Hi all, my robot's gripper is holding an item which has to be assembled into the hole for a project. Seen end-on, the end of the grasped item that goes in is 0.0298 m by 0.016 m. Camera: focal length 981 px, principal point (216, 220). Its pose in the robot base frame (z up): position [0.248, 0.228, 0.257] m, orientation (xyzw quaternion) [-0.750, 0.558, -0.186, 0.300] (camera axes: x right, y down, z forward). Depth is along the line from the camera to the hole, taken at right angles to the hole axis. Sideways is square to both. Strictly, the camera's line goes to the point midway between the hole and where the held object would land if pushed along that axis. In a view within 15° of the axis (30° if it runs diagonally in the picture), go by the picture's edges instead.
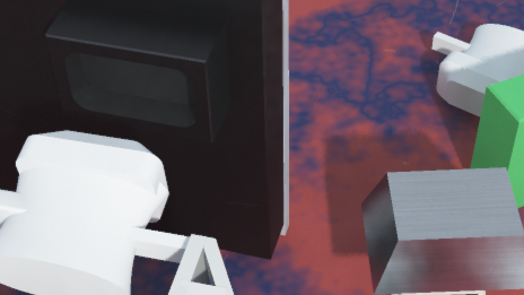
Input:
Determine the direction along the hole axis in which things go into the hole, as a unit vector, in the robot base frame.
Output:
[1.00, 0.00, 0.00]

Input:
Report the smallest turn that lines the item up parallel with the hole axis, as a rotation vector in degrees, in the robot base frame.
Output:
[0, 6, -2]

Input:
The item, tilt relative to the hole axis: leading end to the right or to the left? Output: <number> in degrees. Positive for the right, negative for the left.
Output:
-5

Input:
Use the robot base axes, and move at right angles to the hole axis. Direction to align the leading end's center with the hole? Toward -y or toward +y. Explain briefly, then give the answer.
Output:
Move to the right ≈ -1.6 mm, along [0.00, -0.88, -0.47]
Move further from the camera ≈ 6.6 mm, along [0.00, 0.47, -0.88]
y: -1.6 × -0.88 + 6.6 × 0.47 = 4.5 mm
Final answer: +y

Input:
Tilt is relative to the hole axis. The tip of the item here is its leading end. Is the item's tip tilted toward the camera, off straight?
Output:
Yes.

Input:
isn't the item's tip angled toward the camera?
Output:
yes

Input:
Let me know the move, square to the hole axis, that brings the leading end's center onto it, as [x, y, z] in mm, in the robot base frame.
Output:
[0.0, 4.5, -5.1]

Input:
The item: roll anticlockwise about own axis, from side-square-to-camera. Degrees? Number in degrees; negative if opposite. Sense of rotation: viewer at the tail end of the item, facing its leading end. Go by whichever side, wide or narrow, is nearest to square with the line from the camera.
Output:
24

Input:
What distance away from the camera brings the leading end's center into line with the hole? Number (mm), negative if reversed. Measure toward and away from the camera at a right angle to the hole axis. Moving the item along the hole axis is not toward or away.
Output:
6.6

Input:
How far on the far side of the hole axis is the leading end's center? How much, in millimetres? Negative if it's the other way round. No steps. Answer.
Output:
-6.6

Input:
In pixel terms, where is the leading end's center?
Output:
(105, 150)

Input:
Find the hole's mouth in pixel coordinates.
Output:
(130, 90)

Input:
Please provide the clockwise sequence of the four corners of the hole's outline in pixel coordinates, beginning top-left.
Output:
(61, 50), (191, 71), (197, 130), (74, 107)

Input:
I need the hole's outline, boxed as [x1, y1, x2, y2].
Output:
[61, 50, 197, 130]

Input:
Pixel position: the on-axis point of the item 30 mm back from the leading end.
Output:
(55, 268)

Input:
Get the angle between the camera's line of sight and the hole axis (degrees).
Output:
48 degrees

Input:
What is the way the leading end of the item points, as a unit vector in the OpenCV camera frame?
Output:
[0.26, -0.80, 0.54]

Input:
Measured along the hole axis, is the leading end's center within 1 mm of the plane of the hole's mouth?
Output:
No

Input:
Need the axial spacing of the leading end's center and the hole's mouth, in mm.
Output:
24.6 mm

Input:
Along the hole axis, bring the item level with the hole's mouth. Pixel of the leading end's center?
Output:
(145, 76)

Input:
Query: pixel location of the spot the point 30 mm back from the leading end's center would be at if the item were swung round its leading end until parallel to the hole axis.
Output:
(46, 257)
